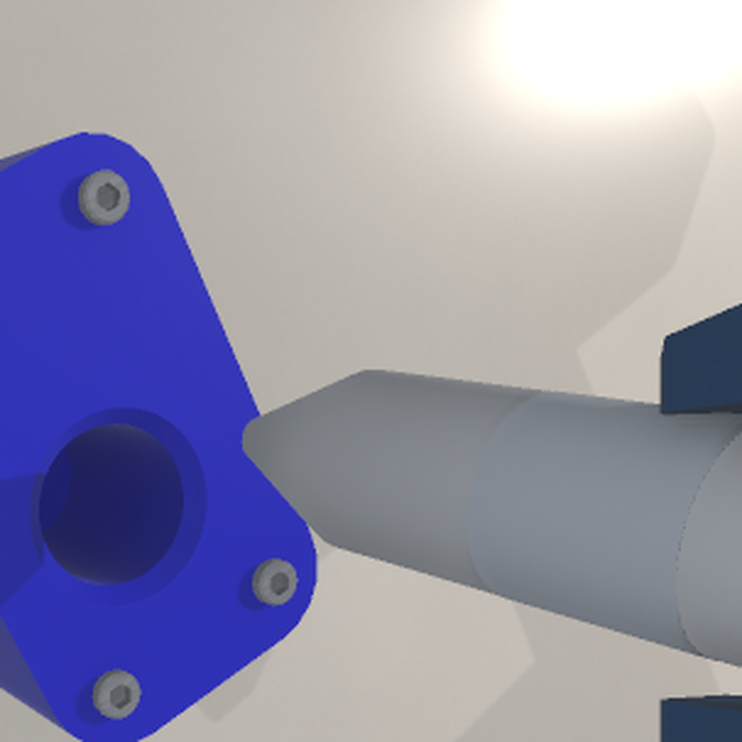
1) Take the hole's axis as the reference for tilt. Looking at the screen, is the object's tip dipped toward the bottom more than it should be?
No

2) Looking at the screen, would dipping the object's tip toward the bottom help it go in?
Yes

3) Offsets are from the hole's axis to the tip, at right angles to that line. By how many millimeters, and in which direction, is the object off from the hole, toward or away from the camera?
7.2 mm away from the camera

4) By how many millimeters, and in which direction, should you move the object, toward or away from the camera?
7.2 mm toward the camera

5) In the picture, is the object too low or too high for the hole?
It's too high in the picture.

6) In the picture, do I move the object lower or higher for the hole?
Move it lower in the picture.

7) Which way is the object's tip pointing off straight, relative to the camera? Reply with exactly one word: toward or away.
toward

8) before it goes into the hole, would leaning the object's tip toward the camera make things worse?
yes
